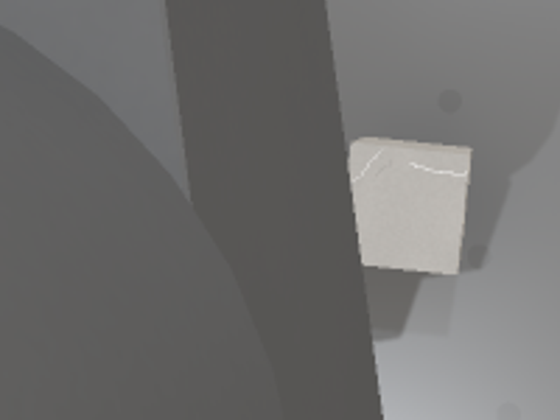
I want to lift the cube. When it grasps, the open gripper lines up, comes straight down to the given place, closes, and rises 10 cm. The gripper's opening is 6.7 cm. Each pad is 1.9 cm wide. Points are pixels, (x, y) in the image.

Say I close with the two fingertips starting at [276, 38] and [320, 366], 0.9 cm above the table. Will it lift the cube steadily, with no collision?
No.
